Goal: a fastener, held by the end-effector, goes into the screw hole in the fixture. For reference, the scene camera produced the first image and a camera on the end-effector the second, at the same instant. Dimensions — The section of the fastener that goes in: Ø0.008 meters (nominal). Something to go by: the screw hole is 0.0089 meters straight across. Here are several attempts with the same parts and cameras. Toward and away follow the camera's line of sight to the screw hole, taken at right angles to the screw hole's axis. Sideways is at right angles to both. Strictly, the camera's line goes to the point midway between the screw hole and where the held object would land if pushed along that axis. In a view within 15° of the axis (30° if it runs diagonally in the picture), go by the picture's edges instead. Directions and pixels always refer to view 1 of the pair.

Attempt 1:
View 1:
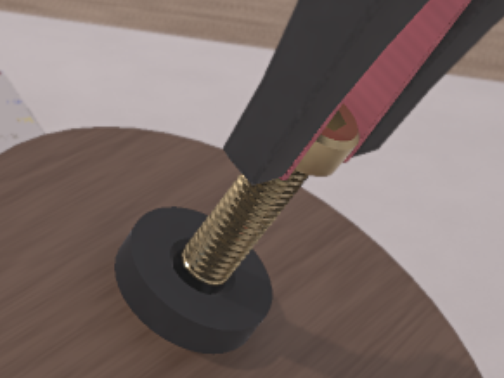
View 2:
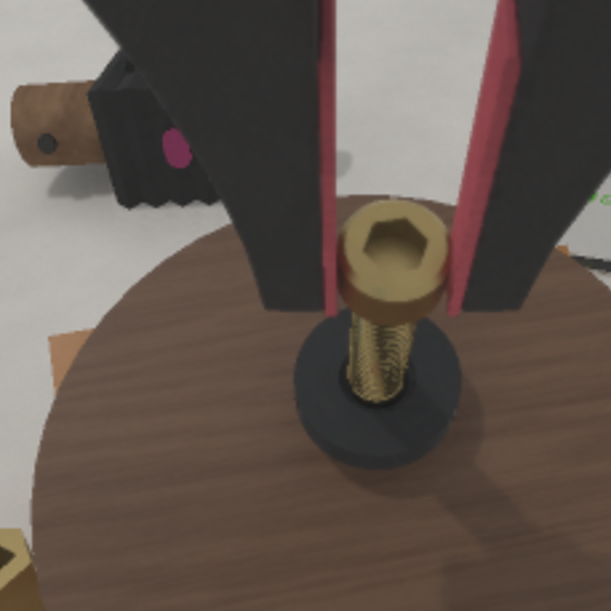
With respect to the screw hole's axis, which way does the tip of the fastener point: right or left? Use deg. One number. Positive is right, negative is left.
-2

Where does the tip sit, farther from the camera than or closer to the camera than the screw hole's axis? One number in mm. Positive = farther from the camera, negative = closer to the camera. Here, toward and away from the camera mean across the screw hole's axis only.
-0.4

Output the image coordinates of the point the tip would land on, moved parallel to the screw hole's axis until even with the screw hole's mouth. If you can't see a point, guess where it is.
(202, 268)

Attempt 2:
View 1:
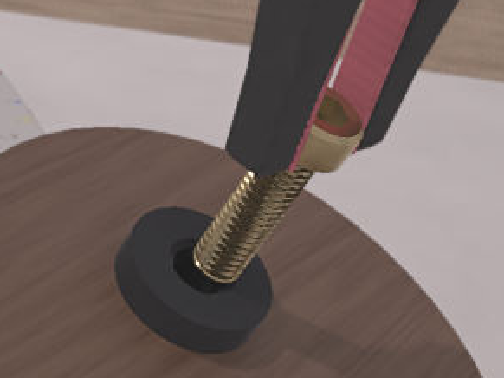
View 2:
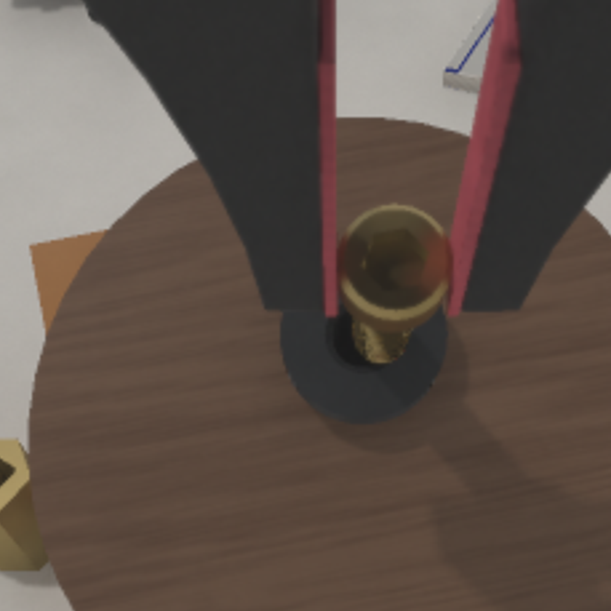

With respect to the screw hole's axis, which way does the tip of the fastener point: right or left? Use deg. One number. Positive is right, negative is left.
0

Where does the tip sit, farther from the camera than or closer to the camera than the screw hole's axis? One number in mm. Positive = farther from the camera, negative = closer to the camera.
2.1

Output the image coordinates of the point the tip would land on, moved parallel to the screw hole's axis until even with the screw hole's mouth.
(214, 264)

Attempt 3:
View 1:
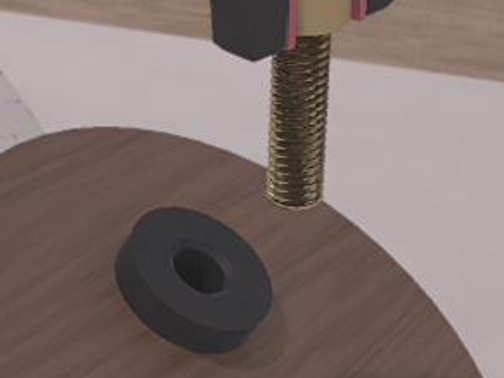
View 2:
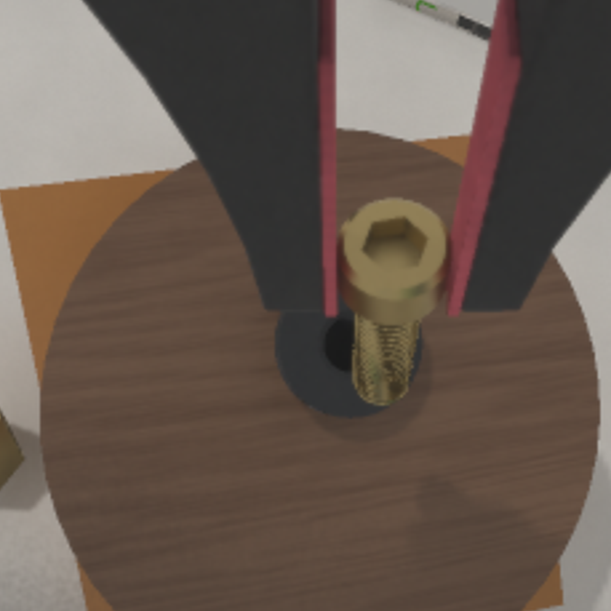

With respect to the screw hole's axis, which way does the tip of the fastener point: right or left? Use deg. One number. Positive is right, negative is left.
29

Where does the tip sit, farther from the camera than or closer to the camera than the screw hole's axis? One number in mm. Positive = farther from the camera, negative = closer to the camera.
-2.2

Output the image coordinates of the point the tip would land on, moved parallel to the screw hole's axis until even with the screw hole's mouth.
(223, 293)
